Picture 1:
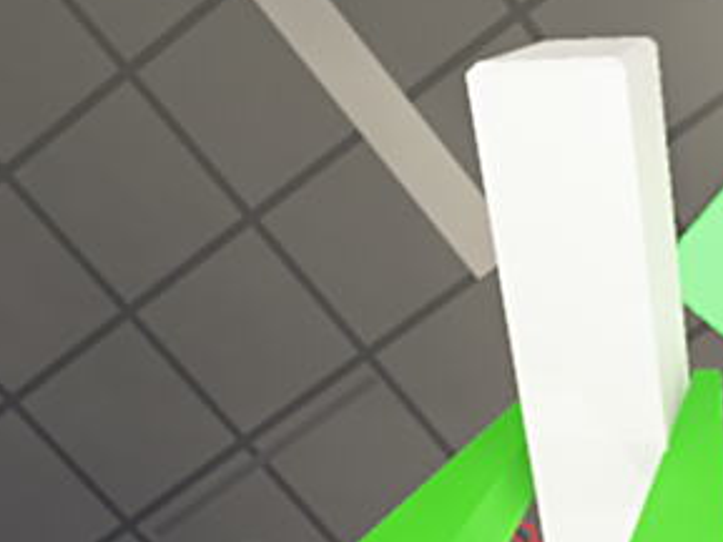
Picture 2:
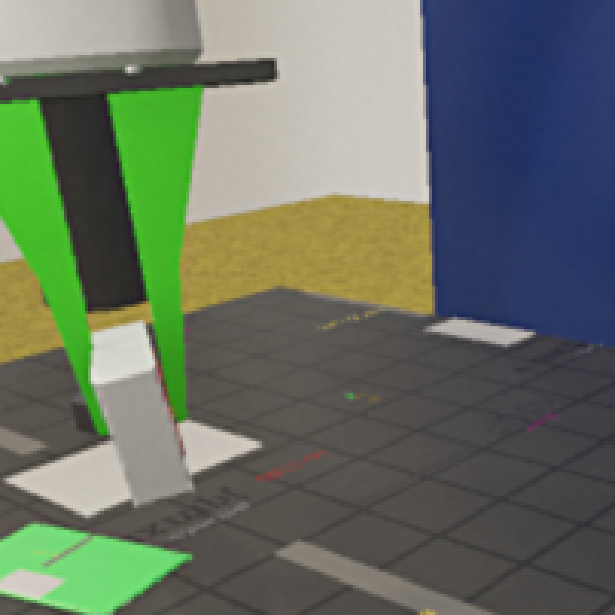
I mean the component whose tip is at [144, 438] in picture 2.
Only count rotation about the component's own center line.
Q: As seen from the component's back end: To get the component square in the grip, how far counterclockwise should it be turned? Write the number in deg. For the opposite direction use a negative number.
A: 6
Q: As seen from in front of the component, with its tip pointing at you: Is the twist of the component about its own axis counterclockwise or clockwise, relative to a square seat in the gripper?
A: Counterclockwise
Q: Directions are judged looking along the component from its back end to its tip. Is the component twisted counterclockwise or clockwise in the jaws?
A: Clockwise
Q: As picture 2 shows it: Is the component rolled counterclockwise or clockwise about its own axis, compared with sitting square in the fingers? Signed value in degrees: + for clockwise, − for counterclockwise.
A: -6
